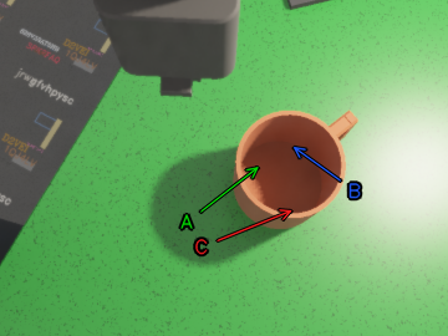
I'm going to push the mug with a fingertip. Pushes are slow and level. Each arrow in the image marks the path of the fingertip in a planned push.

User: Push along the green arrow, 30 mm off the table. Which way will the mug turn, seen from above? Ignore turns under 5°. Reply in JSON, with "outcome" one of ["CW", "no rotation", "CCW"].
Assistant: {"outcome": "CW"}
